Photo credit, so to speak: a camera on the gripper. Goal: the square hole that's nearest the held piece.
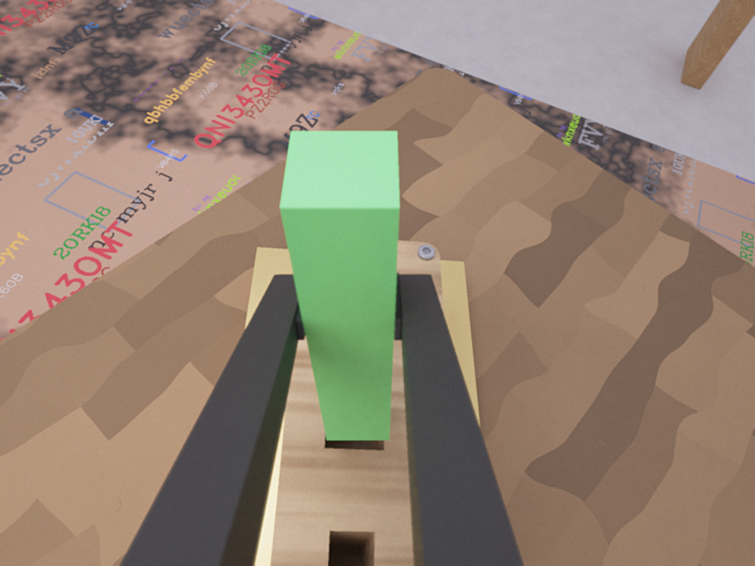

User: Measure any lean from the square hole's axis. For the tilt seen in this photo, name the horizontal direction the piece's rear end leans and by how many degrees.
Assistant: Left, 7°
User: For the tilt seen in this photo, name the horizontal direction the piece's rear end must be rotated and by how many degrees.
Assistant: Right, 7°
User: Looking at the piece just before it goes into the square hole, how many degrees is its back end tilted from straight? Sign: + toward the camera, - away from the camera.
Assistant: -2°
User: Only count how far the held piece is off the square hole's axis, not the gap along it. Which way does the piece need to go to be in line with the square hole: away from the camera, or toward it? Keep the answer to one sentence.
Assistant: It needs to go away from the camera.
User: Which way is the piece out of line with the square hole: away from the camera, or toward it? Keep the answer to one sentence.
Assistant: It is out of line toward the camera.
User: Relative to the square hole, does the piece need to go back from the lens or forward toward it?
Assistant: Back from the lens, 1.6 mm.
